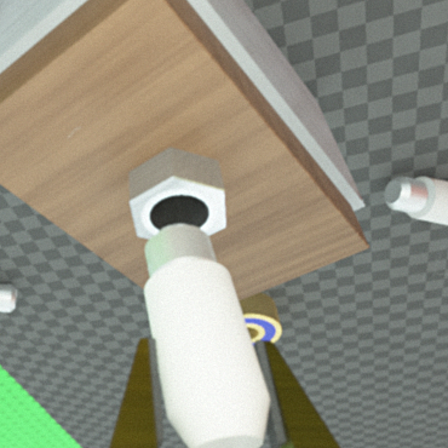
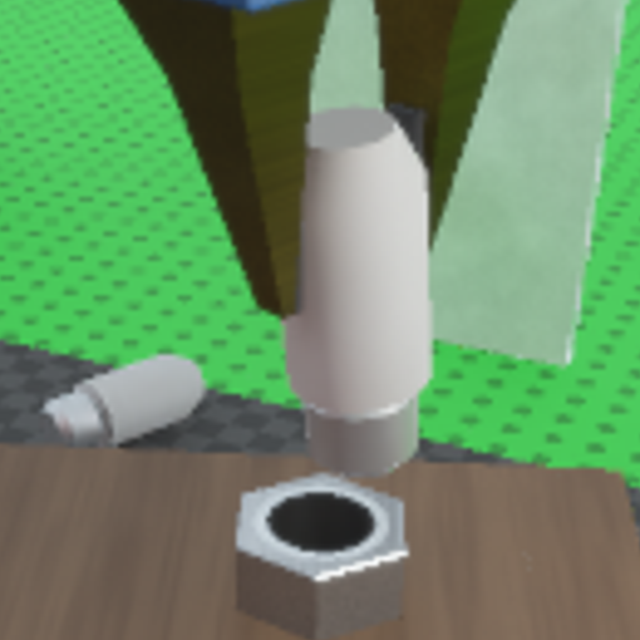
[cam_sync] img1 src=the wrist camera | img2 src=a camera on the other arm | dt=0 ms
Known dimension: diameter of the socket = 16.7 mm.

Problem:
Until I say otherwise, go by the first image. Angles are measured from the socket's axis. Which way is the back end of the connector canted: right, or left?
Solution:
It's canted right.

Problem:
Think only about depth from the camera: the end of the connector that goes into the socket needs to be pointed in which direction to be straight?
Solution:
Away from the camera

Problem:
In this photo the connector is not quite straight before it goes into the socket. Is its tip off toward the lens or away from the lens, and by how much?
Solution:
Toward the lens, 3.0°

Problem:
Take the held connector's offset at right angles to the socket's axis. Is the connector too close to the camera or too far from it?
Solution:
Too close

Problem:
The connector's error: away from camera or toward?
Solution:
Toward the camera.

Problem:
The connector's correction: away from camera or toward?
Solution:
Away from the camera.

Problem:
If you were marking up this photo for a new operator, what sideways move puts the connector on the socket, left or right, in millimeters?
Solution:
Right, 1.6 mm

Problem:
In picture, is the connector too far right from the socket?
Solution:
No

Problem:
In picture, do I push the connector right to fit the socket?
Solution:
Yes
